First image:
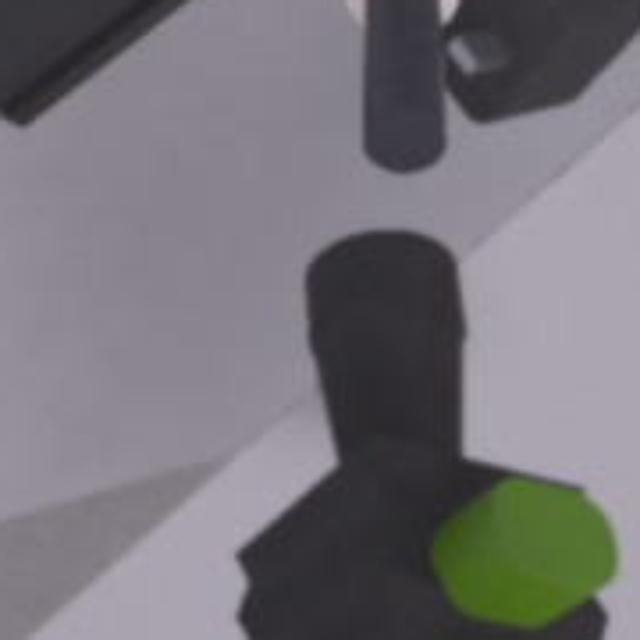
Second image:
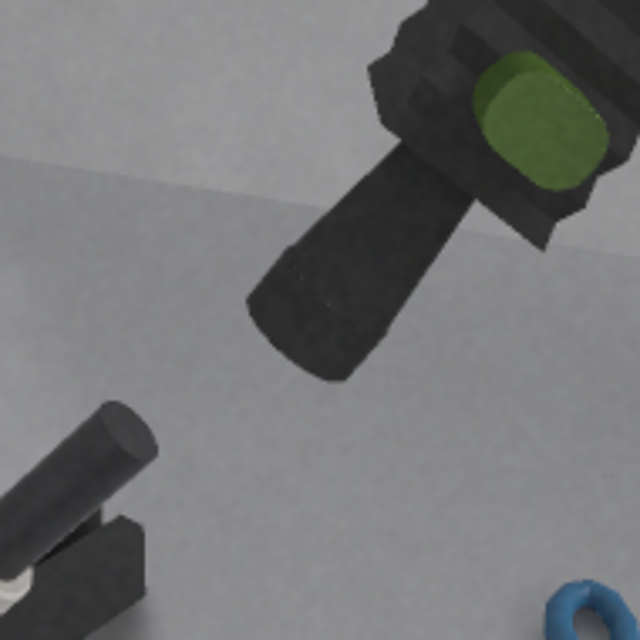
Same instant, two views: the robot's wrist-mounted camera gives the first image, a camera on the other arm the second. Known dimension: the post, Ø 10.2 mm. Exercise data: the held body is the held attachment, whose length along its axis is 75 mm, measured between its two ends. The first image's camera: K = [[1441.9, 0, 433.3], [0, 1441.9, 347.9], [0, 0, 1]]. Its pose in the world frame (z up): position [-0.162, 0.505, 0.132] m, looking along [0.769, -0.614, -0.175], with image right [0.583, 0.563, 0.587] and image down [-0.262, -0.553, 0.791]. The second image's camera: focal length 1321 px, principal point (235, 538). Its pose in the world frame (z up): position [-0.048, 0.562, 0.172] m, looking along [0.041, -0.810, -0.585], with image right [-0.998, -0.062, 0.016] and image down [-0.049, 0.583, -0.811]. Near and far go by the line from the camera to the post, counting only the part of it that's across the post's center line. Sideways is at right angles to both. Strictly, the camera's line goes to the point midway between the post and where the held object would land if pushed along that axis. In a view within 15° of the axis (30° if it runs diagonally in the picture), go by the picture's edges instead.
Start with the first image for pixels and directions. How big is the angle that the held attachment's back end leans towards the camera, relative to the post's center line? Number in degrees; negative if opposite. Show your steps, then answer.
If it were straight, the held attachment would be seen about 46° from end-on
It's seen about 53° from end-on
Its back end leans 53 - 46 = 7° further from the camera, so its leading end points nearer to the camera
=> -7
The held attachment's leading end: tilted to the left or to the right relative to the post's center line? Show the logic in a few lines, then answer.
Leading end at (381, 275)
30 mm back along its center line: (408, 533)
If it were straight, that would be at (380, 513)
The difference has a component of 27.6 px to the right
At about 10.91 px/mm, that's 27.6 / 10.91 = 2.5 mm
Its back end leans asin(2.5 / 30) = 5° that way, so its leading end points to the left
=> Left
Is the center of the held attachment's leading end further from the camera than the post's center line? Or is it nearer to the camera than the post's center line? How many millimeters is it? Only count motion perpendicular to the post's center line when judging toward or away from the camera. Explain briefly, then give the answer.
The first image: leading end at (381, 275), post at (404, 142)
The second image: leading end at (296, 339), post at (130, 430)
Let g be the gap along the axis, d the offset away from the first image's camera, and s the offset to the right in the first image
s ≈ -2.6 mm
In the first image it looks 13.7 mm out along the axis: 0.65 g + 0.76 d + 0.01 s = 13.7
In the second image it looks 5.2 mm across the axis (down is positive): -0.77 d - 0.63 s = 5.2
Solving: g = 26.5 mm, d = -4.6 mm
=> 4.6 mm nearer
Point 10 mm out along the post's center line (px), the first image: (405, 199)
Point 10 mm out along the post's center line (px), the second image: (181, 385)
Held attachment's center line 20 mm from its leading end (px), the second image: (401, 214)
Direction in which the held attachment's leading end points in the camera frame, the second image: [-0.60, 0.66, 0.45]
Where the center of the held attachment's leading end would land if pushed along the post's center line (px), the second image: (154, 461)
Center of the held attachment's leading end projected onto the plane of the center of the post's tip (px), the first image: (382, 112)
